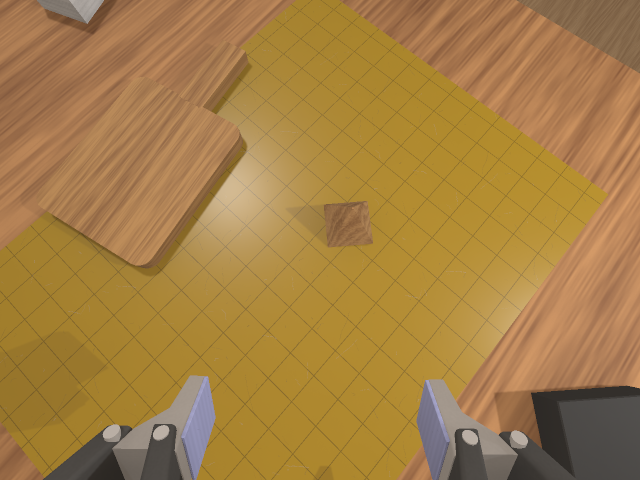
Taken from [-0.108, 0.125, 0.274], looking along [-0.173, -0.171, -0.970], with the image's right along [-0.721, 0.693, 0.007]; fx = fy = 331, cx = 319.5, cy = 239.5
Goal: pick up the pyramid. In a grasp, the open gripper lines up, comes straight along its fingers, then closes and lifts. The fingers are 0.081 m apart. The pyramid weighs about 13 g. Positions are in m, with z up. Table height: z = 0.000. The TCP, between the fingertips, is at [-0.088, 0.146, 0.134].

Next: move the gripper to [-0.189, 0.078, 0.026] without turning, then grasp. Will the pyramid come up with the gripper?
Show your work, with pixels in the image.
Open fingertips: [299, 205] and [401, 207]
Their height above the table: 0.026 m
Way in: clear.
The fingers overlap it by 0.015 m from their tips.
Width at the pads: 0.020 m
Once gripped, the pads press on it about 25° from head-on.
Weight: about 13 g
Center of mass: [349, 220]
The pads can hold that.
Answer: Yes.

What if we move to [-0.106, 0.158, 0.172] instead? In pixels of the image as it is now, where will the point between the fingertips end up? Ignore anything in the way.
[392, 414]

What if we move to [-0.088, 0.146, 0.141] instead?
[316, 403]

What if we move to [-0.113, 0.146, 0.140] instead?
[365, 354]

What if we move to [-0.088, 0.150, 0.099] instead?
[322, 389]

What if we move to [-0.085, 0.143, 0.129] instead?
[308, 396]

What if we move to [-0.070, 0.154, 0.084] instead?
[304, 415]

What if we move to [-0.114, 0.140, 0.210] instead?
[397, 357]
